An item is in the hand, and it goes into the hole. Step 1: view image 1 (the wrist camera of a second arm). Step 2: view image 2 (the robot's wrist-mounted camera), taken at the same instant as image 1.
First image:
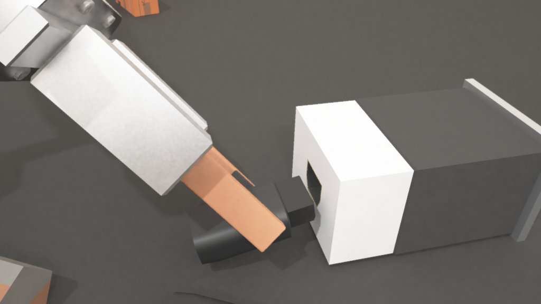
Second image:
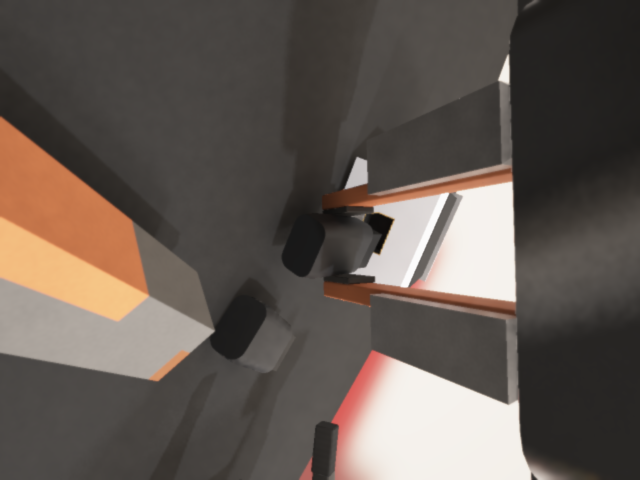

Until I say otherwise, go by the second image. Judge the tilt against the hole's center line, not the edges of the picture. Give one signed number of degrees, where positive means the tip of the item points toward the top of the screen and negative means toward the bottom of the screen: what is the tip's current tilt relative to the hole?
-4
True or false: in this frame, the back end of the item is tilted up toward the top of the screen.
True
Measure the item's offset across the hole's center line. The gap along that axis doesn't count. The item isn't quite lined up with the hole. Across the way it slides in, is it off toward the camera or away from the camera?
away
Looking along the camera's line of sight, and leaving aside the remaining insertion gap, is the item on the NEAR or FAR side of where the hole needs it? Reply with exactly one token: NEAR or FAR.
FAR
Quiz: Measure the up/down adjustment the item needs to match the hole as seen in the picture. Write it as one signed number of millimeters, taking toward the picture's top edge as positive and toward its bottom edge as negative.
+4.9 mm
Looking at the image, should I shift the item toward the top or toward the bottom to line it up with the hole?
Shift it toward the top of the image.
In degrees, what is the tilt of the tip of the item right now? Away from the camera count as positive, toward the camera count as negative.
-10°
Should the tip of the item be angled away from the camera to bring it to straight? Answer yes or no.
yes
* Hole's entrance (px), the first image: x=313, y=185
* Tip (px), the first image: x=308, y=199
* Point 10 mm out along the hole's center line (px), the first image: x=288, y=188
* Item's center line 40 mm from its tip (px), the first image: x=204, y=233
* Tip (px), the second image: x=363, y=244
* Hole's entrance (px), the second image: x=373, y=231
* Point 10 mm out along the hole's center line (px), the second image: x=367, y=232
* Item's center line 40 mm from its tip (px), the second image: x=309, y=245
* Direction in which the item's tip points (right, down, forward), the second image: [0.55, 0.00, 0.83]
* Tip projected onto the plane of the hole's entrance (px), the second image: x=365, y=244
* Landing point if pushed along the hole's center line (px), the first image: x=318, y=198
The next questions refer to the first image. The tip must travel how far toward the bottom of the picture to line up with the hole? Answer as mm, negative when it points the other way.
-5.2
